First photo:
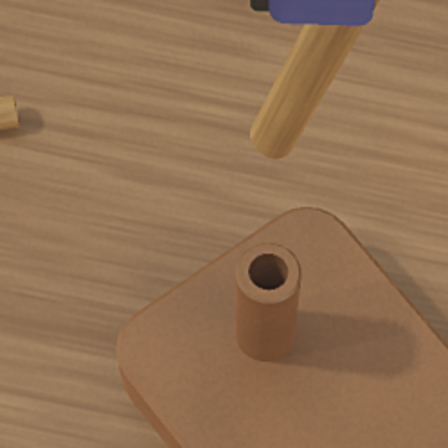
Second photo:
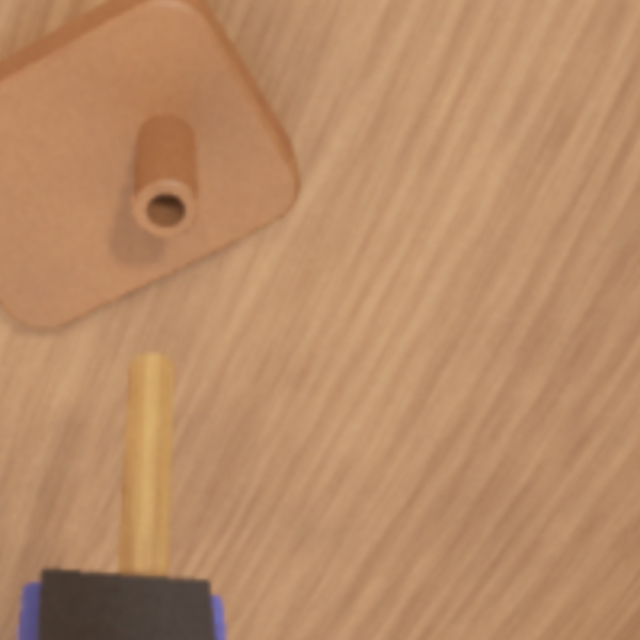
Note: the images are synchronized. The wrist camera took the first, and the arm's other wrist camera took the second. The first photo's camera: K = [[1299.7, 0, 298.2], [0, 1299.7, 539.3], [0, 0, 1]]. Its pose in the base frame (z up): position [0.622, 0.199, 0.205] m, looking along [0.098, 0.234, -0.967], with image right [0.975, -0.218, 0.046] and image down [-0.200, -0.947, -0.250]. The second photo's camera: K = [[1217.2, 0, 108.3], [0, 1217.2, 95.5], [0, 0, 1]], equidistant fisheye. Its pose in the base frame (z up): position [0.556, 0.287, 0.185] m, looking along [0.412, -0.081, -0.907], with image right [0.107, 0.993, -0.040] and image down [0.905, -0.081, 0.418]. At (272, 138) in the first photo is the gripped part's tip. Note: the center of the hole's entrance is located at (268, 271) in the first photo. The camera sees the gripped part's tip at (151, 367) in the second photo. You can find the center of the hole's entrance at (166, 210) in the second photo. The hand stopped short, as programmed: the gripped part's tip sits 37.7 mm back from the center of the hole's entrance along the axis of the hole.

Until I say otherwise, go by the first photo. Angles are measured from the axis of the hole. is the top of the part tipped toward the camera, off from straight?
no
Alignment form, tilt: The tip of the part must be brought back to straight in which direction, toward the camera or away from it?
The tip must be brought back 2° away from the camera.
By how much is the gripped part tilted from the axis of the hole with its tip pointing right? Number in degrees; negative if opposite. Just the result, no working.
-16
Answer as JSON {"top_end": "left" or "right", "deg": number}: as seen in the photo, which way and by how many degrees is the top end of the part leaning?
{"top_end": "right", "deg": 16}
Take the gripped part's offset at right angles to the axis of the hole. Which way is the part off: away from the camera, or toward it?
toward
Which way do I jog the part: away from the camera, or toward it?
away
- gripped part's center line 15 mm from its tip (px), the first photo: (314, 61)
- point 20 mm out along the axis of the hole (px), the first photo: (272, 201)
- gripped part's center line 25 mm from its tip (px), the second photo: (143, 555)
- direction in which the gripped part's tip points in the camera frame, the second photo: [0.05, -0.65, 0.76]
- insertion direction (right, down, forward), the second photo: [0.04, -0.42, 0.91]
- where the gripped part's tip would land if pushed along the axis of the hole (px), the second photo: (154, 206)
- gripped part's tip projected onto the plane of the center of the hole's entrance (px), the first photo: (265, 283)
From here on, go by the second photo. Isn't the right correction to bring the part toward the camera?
No
